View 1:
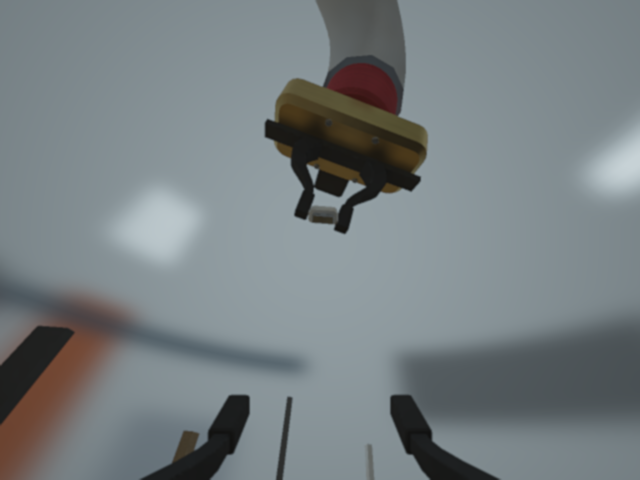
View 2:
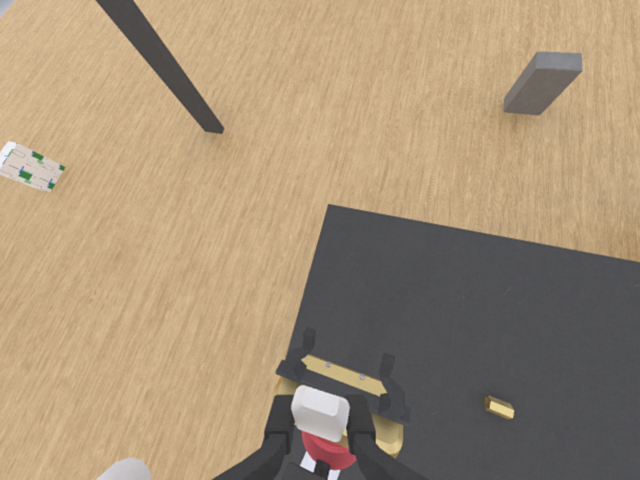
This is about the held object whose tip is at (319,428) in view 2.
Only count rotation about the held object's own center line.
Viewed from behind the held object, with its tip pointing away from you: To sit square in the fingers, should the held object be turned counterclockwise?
yes
